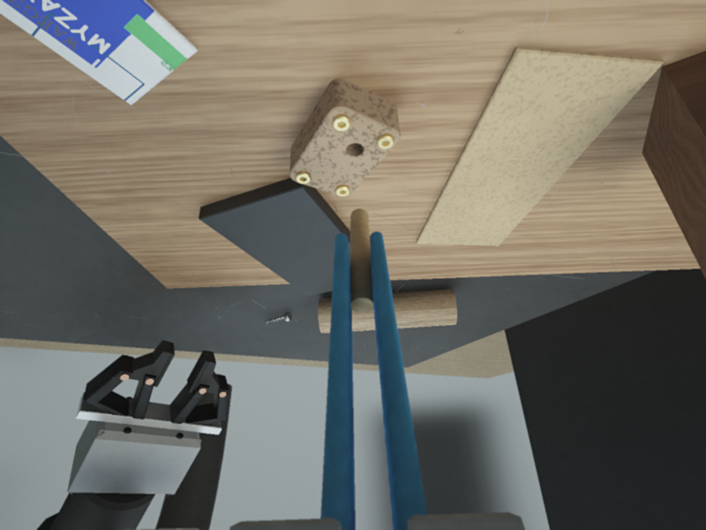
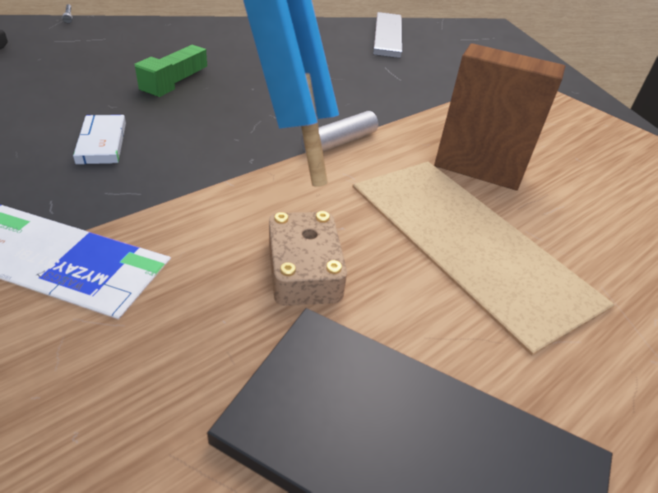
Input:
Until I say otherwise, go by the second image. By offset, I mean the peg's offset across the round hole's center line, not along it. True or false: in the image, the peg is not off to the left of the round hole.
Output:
True
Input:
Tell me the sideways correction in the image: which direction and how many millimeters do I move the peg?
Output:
Left, 2.5 mm
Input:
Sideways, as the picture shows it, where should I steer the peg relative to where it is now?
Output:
Further left
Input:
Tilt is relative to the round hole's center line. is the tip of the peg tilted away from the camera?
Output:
no
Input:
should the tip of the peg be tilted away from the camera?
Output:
yes
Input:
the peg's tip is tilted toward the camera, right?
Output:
yes
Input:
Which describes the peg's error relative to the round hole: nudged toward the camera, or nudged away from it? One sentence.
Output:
It's nudged toward the camera.
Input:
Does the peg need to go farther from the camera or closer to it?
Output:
Farther from the camera, by 2.1 mm.
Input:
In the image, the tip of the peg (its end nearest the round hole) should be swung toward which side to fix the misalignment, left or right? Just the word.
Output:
left
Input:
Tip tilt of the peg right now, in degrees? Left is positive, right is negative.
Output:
-14.0°
